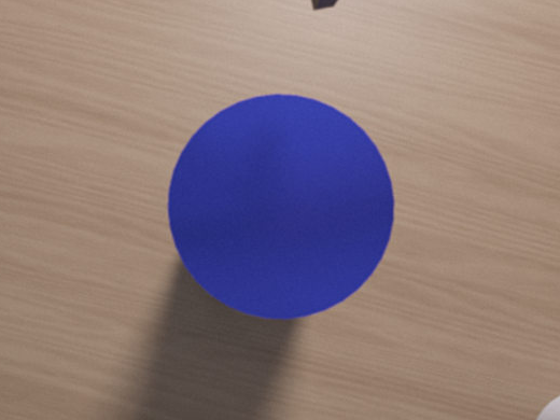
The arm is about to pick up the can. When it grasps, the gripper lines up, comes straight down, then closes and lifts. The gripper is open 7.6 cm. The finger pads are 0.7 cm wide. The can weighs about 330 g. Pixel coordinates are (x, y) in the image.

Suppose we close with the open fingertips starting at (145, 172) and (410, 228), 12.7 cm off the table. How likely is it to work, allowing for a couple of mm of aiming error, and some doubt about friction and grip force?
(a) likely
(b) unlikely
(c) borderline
b
